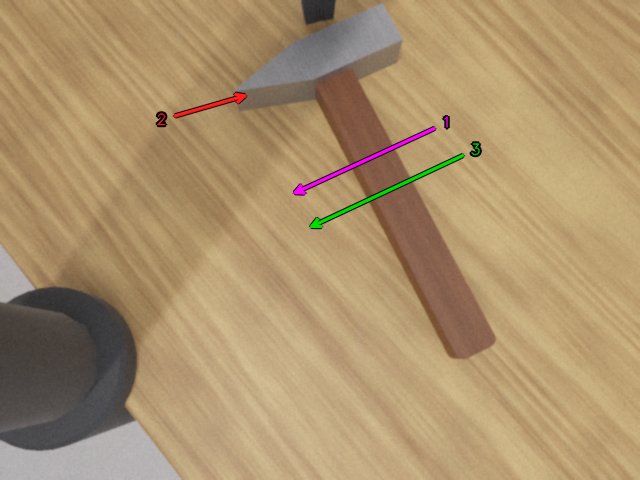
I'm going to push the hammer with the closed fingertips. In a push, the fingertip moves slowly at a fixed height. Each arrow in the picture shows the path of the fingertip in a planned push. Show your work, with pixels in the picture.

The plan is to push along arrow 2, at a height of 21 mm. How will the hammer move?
Center of mass: [336, 75]
Path: [175, 115] to [244, 95]
The line of the push goes through the center of mass.
That leaves almost no lever to turn it.
Answer: It slides along with almost no turn.
